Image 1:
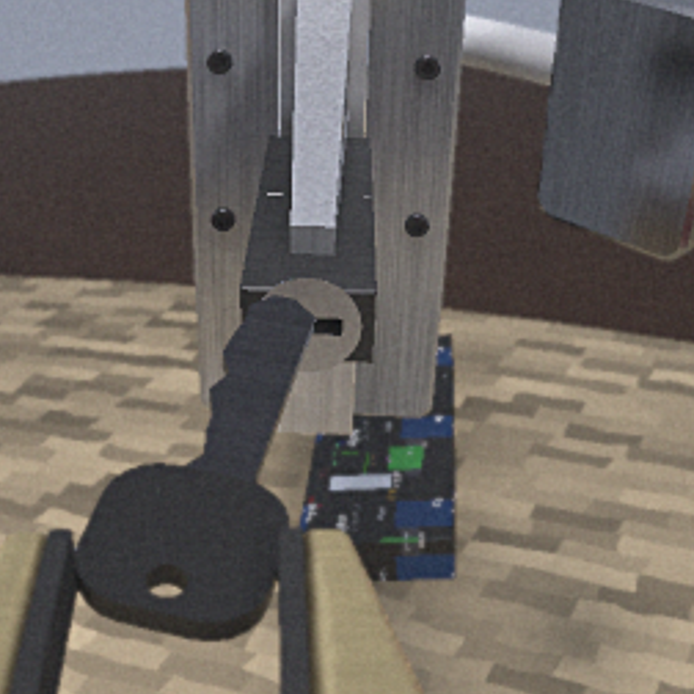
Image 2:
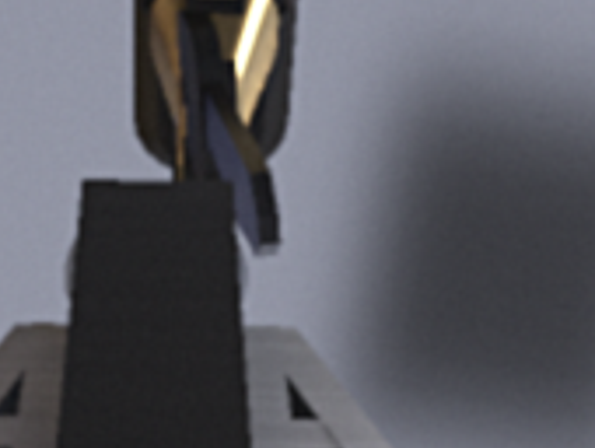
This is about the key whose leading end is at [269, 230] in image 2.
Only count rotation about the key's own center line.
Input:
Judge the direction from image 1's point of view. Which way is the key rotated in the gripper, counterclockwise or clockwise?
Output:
clockwise

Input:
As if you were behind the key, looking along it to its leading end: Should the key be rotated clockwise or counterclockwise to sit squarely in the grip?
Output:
counterclockwise

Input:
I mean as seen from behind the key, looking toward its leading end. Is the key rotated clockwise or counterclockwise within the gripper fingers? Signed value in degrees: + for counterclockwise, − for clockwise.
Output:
-5
